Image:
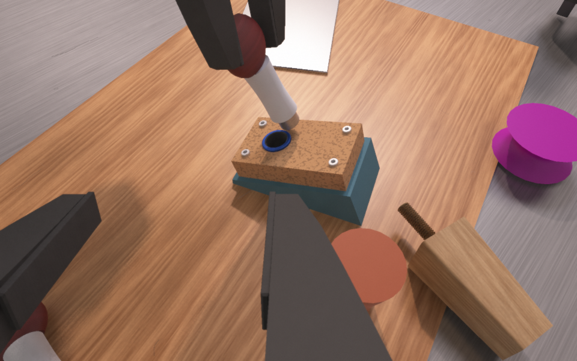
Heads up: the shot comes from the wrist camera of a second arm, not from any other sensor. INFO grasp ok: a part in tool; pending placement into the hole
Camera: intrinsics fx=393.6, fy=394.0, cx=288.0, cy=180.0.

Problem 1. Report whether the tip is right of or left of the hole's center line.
right
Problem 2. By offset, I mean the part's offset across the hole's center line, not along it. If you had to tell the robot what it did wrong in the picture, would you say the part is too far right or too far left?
I'd say it's too far right.
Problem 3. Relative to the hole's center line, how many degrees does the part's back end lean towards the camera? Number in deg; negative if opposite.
1
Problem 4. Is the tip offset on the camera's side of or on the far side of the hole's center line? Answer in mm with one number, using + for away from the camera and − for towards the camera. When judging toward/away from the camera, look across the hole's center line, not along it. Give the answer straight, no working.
4.6
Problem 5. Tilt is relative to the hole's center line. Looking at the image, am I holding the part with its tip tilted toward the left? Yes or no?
No
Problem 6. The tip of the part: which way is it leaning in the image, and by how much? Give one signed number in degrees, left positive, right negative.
-11°
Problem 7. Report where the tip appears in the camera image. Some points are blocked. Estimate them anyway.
(290, 122)
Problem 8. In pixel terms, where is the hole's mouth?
(276, 139)
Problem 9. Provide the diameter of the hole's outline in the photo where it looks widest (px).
22 px
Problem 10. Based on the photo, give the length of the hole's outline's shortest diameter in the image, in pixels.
14 px
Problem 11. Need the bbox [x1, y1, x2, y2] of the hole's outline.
[265, 131, 286, 147]
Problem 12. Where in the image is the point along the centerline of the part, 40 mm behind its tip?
(248, 55)
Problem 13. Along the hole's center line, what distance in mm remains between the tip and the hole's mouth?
3.2 mm
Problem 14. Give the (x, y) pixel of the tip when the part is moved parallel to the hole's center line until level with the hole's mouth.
(291, 127)
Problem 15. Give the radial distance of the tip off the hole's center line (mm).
10.1 mm
